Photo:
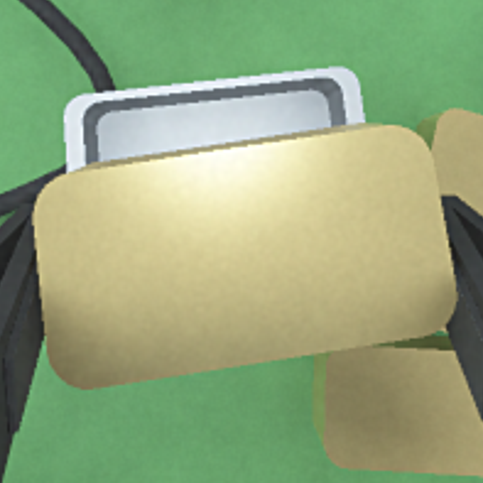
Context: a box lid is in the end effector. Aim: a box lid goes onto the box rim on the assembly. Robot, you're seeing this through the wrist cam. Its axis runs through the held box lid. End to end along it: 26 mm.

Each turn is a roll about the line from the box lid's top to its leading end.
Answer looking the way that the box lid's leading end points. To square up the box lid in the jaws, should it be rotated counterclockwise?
no

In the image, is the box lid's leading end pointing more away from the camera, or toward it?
away

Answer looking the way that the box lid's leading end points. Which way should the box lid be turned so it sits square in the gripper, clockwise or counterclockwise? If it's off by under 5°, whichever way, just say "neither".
clockwise

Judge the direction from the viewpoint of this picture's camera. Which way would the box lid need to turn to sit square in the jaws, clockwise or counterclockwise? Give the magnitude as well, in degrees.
7° clockwise

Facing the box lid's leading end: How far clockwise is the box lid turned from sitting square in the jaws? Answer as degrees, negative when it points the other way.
+7
